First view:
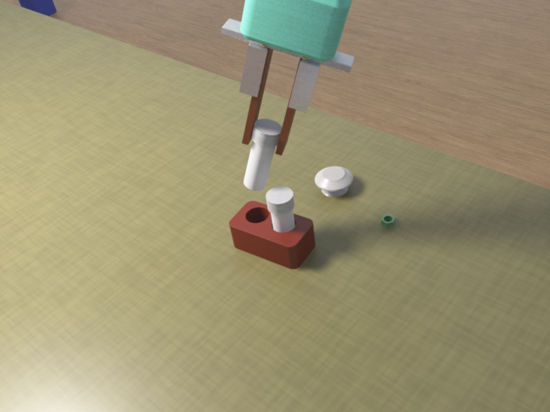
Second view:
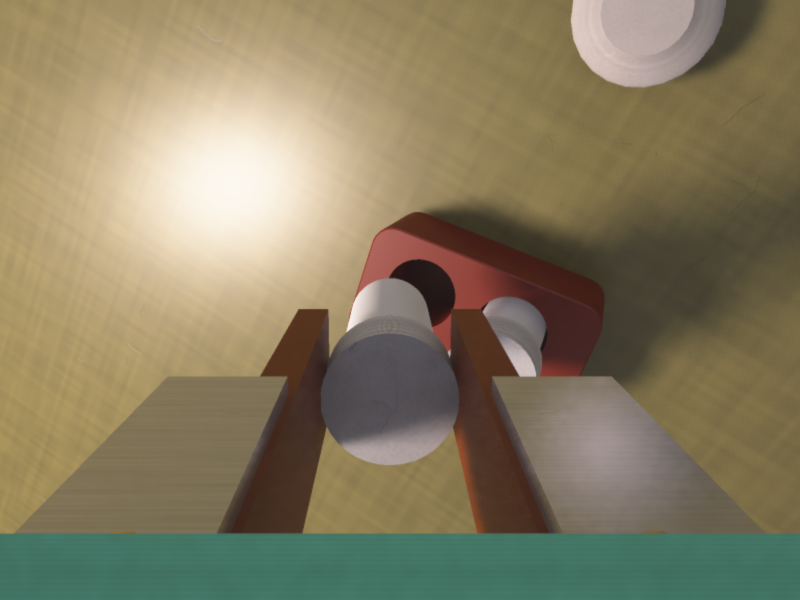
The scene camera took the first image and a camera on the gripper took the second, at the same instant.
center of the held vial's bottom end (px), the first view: (254, 184)
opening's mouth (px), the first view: (257, 215)
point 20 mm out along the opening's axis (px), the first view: (254, 200)
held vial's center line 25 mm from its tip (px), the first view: (259, 164)
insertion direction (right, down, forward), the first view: [0.12, 0.75, 0.65]
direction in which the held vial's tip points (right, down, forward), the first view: [-0.21, 0.75, 0.63]
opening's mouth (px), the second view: (420, 294)
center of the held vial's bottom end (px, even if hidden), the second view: (389, 315)
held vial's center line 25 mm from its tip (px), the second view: (389, 338)
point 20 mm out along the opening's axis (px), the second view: (402, 312)
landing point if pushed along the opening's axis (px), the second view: (424, 281)
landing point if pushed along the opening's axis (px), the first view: (259, 212)
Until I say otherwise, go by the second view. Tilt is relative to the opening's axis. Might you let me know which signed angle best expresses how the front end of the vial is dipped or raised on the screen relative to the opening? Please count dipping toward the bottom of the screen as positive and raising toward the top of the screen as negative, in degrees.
+5°
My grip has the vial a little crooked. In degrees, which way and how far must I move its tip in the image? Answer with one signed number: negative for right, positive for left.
-18°
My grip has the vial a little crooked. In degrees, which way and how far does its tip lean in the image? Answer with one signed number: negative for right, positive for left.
18°
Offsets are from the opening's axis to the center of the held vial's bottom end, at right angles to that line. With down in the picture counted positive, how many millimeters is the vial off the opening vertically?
-4 mm
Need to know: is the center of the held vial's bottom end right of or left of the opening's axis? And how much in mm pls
1 mm right
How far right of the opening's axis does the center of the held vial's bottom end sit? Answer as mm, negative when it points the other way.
1
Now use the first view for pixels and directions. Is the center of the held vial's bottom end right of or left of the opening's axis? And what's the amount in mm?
3 mm right
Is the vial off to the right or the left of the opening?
It's off to the right.
